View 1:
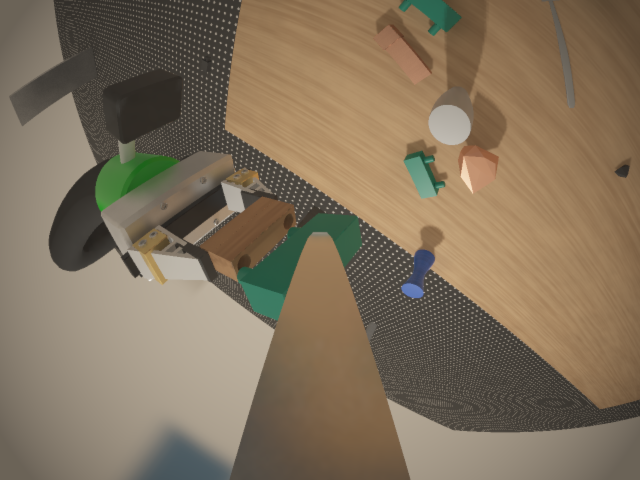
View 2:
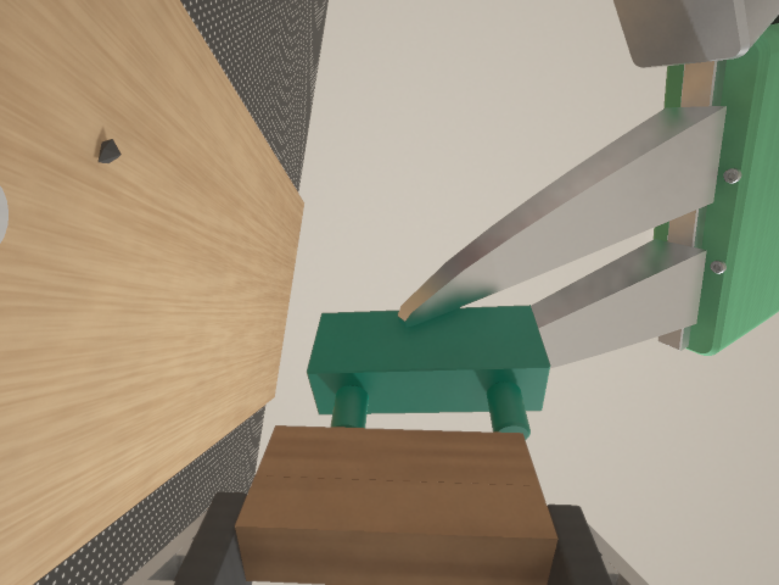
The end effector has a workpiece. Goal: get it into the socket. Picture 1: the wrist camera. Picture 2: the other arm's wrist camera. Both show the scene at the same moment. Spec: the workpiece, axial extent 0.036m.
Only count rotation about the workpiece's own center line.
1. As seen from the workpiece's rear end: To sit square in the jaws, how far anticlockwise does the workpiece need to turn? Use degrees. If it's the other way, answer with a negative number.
-6
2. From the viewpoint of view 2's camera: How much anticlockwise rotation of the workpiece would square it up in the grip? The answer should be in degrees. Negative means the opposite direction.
6
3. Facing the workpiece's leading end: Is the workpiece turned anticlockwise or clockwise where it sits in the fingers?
Clockwise
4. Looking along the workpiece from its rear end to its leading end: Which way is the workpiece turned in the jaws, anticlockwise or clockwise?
Anticlockwise
